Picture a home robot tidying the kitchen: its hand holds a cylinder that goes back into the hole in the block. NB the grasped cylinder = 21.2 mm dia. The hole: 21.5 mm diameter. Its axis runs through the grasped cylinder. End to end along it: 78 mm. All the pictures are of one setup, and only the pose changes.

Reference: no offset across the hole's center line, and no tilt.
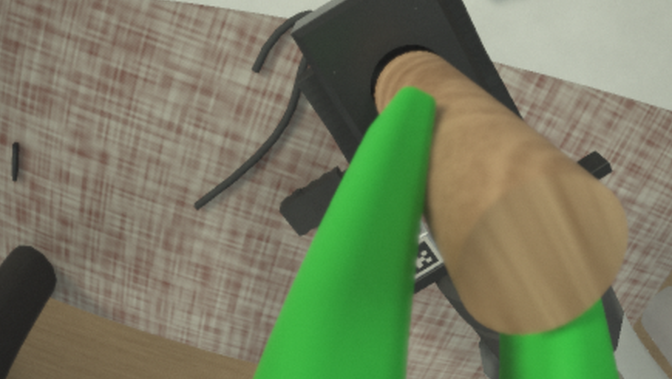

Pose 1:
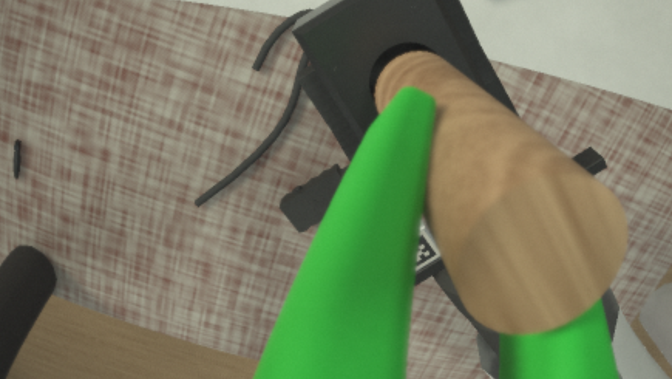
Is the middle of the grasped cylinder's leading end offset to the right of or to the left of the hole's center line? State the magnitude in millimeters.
0 mm
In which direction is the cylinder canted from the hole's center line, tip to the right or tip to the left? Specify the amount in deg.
0°
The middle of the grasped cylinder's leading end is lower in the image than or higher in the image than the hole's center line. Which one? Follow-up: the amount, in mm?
0 mm
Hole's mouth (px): (408, 81)

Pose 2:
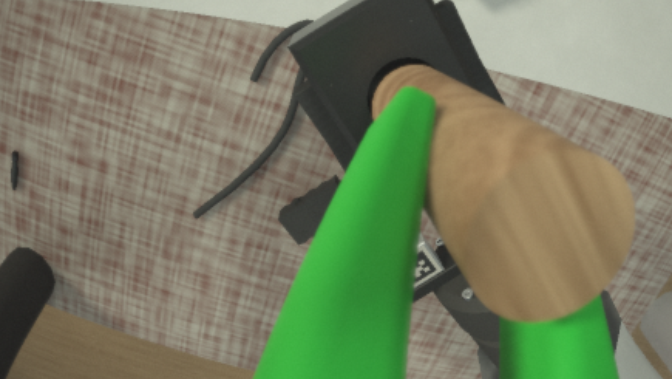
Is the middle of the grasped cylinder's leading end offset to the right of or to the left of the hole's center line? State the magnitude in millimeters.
0 mm
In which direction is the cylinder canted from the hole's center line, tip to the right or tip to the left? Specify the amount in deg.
Left, 1°
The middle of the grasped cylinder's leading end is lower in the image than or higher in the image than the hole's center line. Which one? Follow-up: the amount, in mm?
0 mm
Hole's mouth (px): (407, 97)
